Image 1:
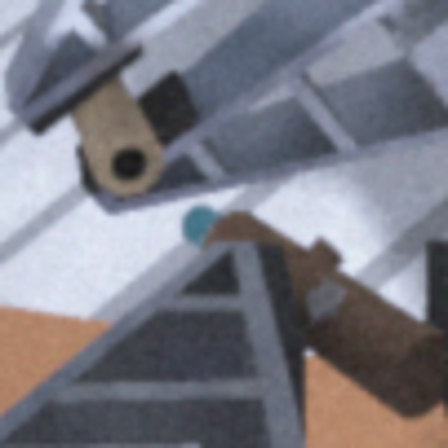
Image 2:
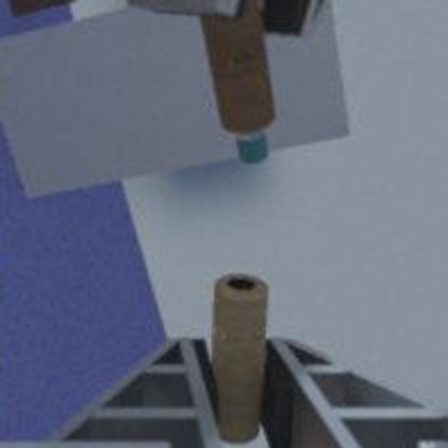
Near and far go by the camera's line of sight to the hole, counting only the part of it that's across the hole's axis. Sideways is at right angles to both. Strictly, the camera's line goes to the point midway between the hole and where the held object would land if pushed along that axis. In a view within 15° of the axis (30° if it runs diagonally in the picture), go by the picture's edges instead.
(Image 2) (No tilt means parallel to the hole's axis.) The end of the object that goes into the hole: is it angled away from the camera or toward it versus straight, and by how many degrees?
Away from the camera, 18°
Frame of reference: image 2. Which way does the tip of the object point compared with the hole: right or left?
Right
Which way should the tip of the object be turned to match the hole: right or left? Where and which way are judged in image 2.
Left
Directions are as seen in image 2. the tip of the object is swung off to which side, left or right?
right
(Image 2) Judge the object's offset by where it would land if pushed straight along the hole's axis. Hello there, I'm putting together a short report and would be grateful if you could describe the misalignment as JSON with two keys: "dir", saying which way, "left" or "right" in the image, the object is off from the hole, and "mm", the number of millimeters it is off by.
{"dir": "right", "mm": 0.8}
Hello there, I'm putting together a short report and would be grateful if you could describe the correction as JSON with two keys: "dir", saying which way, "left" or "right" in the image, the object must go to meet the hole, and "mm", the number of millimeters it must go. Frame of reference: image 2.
{"dir": "left", "mm": 0.8}
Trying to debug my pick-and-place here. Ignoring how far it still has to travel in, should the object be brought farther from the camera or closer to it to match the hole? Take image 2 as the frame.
Farther
